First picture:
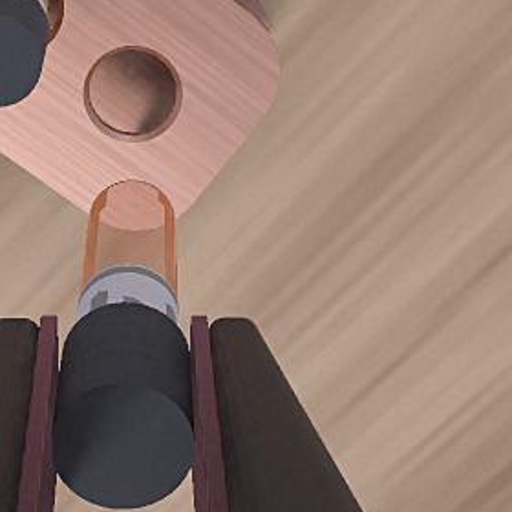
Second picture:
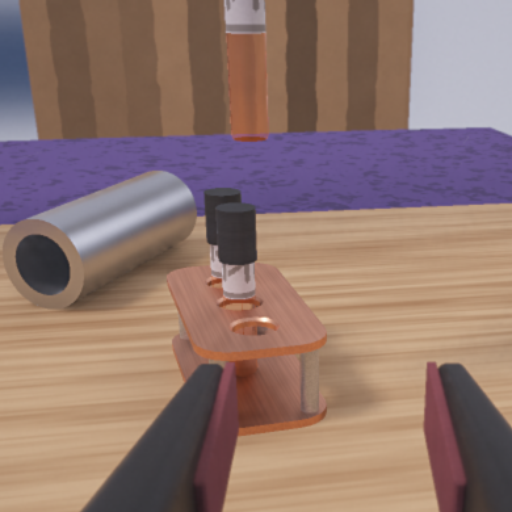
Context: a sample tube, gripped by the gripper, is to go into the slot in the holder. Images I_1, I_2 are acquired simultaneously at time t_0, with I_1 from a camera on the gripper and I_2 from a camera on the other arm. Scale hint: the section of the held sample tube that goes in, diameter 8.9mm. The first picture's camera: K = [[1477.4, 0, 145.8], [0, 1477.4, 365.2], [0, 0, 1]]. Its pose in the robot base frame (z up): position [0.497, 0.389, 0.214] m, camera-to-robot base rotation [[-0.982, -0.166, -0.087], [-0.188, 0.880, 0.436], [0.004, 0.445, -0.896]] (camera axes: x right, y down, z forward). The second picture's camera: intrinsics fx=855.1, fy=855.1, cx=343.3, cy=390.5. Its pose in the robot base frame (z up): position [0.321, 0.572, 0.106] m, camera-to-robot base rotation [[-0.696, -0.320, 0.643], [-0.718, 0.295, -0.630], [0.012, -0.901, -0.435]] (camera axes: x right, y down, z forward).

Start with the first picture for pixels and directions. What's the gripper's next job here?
It's lined up and straight, so slide it straight in.

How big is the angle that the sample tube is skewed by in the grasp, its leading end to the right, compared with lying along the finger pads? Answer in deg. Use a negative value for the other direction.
1
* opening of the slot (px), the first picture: (132, 94)
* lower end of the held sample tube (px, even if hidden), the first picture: (132, 218)
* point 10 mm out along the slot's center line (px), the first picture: (132, 117)
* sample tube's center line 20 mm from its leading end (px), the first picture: (128, 295)
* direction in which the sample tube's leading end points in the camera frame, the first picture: [0.01, -0.44, 0.90]
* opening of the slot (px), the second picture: (254, 326)
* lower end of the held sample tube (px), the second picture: (250, 139)
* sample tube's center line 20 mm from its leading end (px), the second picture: (246, 49)
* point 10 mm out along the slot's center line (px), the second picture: (253, 289)
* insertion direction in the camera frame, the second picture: [-0.01, 0.90, 0.43]
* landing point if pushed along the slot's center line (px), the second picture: (256, 325)
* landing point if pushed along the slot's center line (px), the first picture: (133, 89)
